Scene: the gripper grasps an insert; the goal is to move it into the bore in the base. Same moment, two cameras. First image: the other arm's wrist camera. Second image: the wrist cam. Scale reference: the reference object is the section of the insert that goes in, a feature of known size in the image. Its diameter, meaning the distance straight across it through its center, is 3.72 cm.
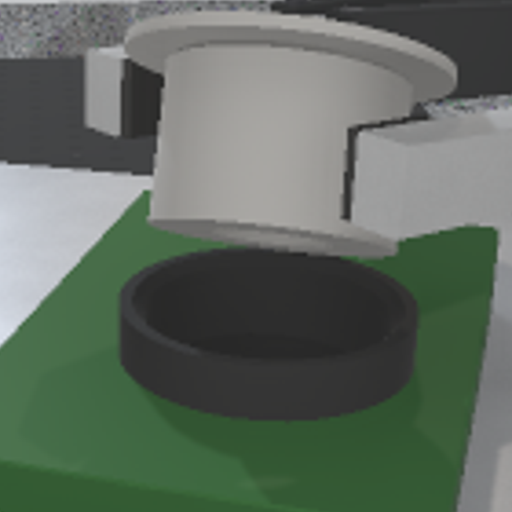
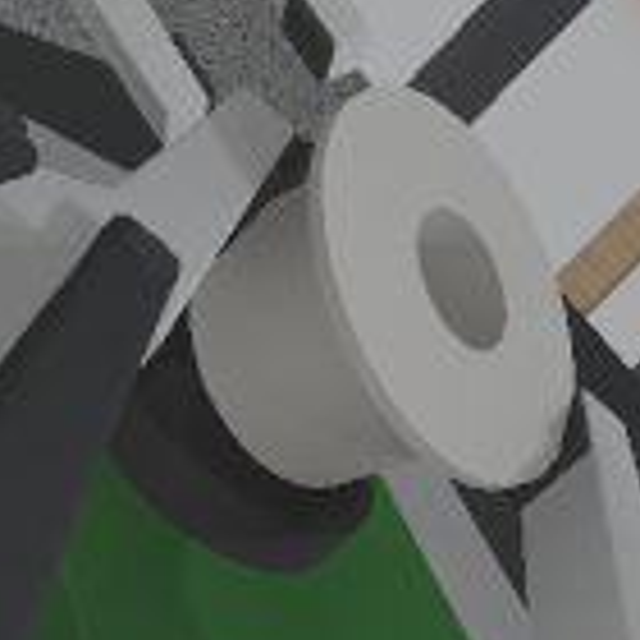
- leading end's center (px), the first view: [272, 238]
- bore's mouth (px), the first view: [269, 300]
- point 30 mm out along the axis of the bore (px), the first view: [275, 107]
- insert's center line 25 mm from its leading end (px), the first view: [289, 73]
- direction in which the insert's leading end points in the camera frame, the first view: [-0.13, 0.99, 0.03]
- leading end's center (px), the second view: [294, 349]
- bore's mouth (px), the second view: [248, 399]
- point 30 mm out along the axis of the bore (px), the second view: [396, 243]
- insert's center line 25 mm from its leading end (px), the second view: [446, 285]
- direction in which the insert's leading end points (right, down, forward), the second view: [-0.82, 0.36, 0.45]
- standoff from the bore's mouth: 10 mm
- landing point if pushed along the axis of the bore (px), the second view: [247, 398]
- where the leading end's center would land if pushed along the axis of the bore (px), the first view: [269, 301]
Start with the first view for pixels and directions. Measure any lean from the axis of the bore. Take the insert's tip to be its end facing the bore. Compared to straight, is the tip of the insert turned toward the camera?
Yes
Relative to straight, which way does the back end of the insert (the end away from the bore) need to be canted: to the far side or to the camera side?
Camera side
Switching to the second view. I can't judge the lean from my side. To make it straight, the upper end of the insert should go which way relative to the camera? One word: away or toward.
away
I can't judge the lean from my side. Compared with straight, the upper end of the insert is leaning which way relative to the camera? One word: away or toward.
toward
